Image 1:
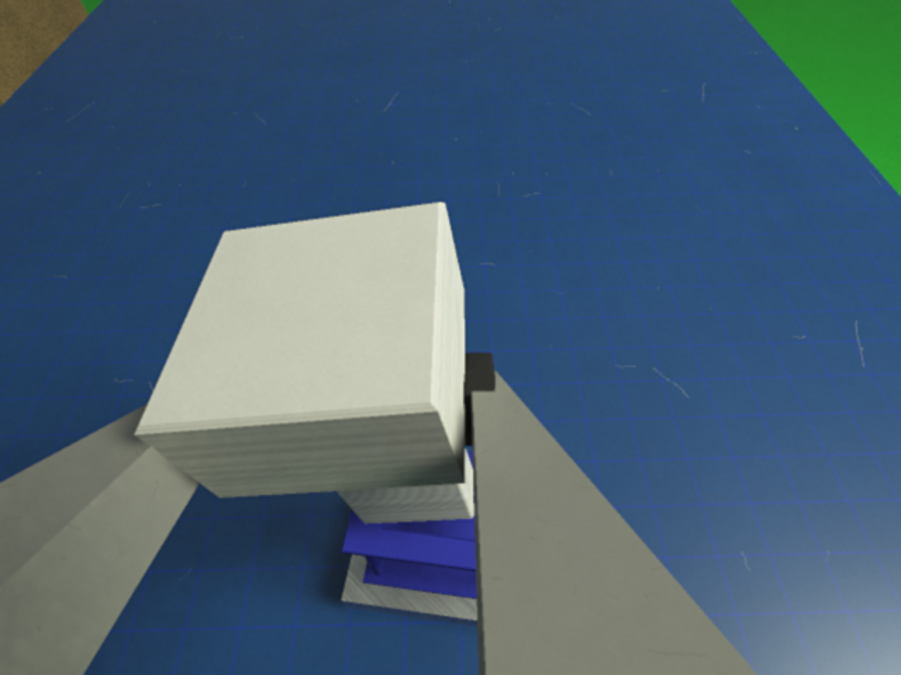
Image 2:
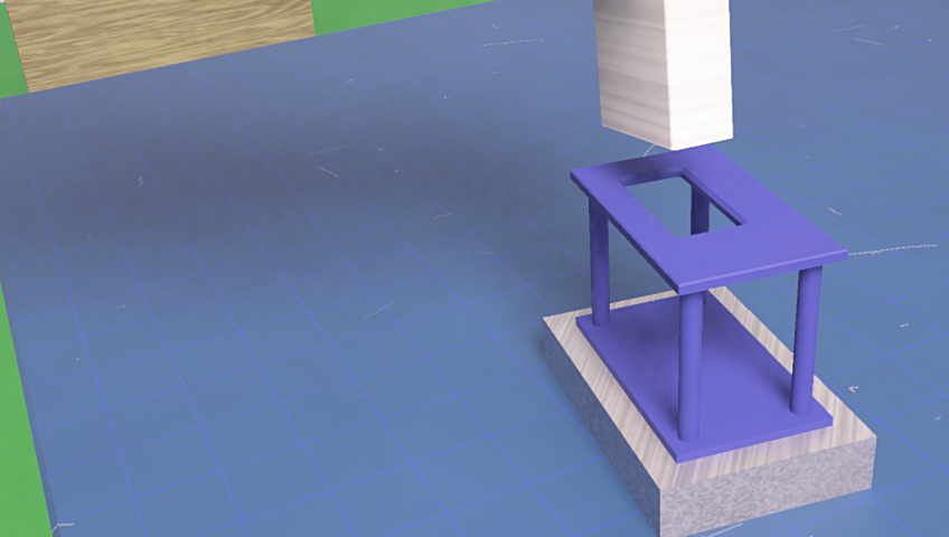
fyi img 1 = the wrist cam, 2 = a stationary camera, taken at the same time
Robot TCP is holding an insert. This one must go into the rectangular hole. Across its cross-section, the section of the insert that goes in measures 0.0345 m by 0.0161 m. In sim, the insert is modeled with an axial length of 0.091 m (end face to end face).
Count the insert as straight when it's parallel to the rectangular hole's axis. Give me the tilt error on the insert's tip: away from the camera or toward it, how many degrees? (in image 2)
Toward the camera, 8°

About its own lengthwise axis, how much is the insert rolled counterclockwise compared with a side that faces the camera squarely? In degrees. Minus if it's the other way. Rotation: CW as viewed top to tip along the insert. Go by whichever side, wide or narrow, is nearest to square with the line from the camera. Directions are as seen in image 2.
30

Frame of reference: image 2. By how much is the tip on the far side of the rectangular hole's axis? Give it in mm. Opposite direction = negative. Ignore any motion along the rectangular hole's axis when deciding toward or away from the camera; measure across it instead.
2.9

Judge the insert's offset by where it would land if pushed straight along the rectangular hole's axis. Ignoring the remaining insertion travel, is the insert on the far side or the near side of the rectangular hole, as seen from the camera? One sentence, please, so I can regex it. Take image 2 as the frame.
It is on the far side.

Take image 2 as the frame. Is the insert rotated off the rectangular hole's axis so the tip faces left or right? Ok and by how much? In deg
Right, 3°

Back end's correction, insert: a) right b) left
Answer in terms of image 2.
a

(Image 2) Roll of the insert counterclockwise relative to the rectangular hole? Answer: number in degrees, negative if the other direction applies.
7
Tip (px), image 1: (418, 495)
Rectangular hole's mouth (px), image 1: (435, 508)
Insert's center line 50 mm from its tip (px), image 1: (372, 415)
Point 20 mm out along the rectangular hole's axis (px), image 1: (432, 486)
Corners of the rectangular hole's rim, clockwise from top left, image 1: (389, 478), (488, 490), (484, 540), (379, 526)
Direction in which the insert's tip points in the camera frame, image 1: [0.17, 0.62, 0.77]
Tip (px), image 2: (664, 130)
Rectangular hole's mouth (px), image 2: (679, 199)
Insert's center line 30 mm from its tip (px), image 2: (657, 2)
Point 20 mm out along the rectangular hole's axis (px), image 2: (680, 121)
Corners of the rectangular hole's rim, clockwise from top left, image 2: (619, 178), (680, 167), (744, 222), (678, 235)
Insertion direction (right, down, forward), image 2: [0.07, 0.88, 0.47]
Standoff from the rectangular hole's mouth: 16.7 mm
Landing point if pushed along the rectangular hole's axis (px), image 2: (663, 194)
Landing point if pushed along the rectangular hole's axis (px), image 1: (421, 512)

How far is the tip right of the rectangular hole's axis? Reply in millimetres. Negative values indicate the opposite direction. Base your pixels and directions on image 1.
-4.6

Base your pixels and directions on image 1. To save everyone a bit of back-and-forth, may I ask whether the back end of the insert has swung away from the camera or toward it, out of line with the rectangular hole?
Away
